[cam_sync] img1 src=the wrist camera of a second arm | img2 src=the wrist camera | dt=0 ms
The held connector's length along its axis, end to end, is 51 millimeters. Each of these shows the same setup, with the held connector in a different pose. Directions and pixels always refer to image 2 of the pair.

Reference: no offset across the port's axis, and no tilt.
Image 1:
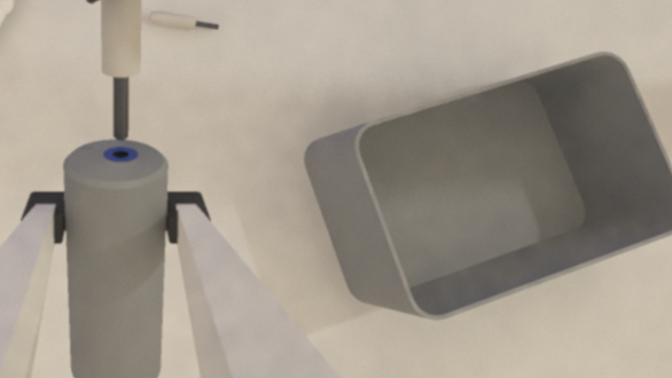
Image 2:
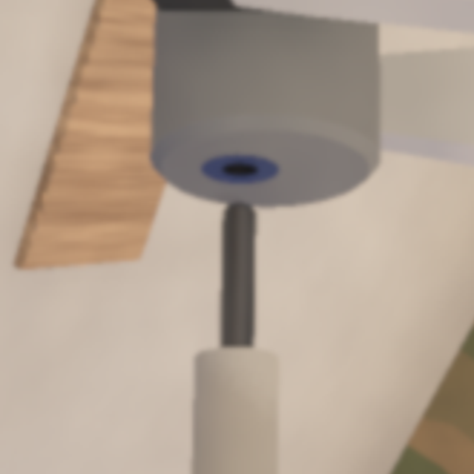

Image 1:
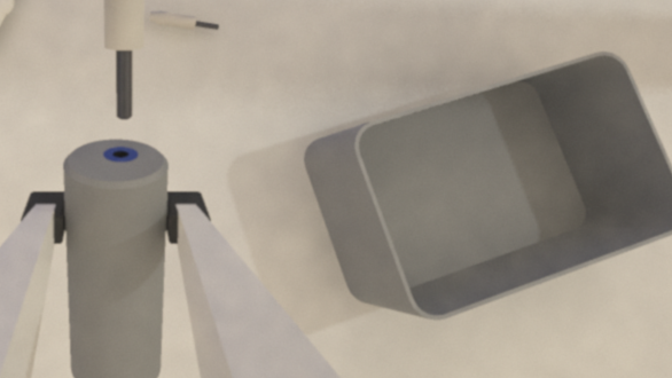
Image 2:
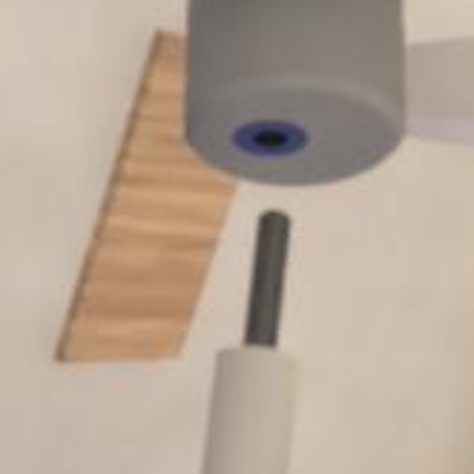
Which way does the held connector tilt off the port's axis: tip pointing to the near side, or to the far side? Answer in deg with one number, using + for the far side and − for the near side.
-2
